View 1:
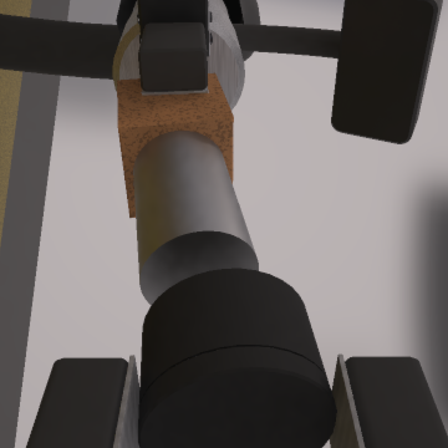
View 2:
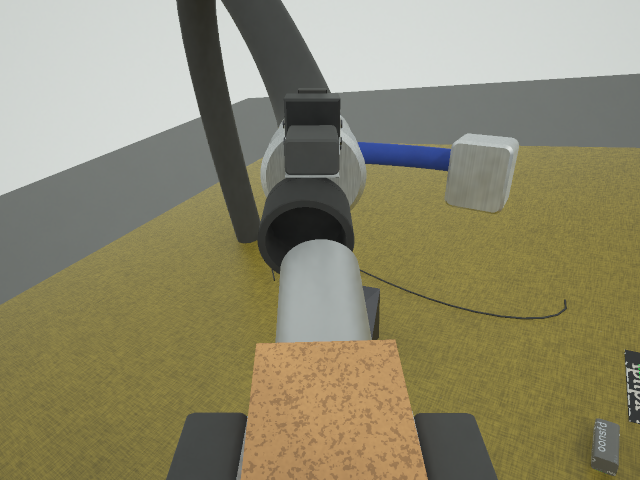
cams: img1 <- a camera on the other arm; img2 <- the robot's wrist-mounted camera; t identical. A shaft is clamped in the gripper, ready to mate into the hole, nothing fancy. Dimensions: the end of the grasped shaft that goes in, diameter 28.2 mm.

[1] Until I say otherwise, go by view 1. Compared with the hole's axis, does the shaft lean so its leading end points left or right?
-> right

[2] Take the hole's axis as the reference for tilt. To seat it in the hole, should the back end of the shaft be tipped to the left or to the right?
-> right

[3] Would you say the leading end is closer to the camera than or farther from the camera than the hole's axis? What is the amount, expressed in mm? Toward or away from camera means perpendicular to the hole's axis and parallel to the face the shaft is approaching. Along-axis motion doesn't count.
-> 5.3 mm closer

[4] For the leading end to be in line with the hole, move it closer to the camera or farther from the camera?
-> farther

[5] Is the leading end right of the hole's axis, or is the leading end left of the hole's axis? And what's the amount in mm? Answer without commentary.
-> 4.4 mm left

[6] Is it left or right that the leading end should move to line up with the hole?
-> right

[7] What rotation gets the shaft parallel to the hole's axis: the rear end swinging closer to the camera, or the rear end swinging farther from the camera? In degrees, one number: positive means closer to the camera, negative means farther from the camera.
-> -2

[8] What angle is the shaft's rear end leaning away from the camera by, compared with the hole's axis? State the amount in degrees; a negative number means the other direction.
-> -2
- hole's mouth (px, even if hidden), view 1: [225, 328]
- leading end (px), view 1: [200, 277]
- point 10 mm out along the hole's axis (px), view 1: [221, 294]
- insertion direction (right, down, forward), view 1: [0.10, 0.52, -0.85]
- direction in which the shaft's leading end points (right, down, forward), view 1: [0.18, 0.54, -0.82]
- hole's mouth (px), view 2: [306, 243]
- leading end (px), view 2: [319, 271]
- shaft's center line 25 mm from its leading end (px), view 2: [322, 323]
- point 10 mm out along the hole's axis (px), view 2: [305, 258]
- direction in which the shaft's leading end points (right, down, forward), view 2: [-0.03, -0.59, 0.81]
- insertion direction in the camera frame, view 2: [-0.01, -0.53, 0.85]
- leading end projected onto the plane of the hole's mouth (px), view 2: [319, 253]
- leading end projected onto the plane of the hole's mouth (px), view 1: [203, 314]

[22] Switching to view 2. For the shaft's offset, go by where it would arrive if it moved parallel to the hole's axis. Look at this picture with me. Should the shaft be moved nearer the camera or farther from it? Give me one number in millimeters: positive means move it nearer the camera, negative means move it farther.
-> +4.6 mm

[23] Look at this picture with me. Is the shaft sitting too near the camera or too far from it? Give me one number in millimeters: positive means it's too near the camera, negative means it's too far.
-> -4.6 mm
